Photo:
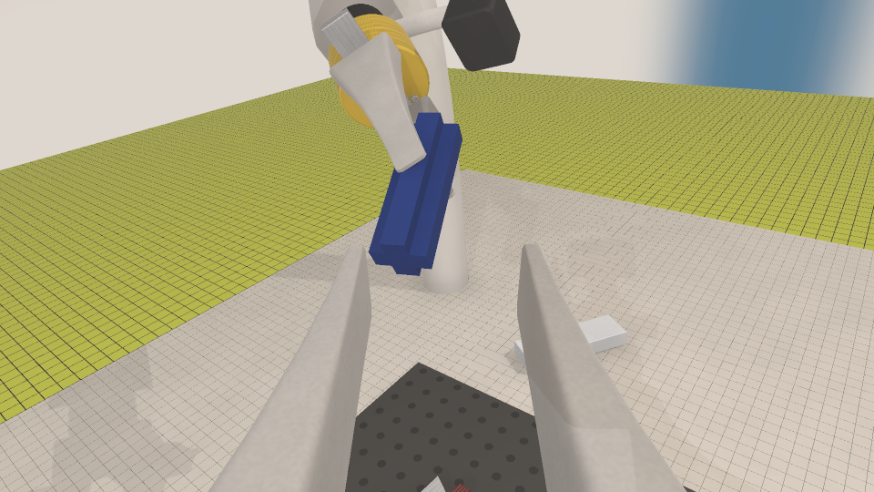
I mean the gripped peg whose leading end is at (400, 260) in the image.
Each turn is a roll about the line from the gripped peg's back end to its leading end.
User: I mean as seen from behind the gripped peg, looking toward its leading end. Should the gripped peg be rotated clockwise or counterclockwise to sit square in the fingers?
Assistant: Clockwise

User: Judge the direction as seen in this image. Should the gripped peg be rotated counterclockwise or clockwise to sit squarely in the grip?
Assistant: Counterclockwise
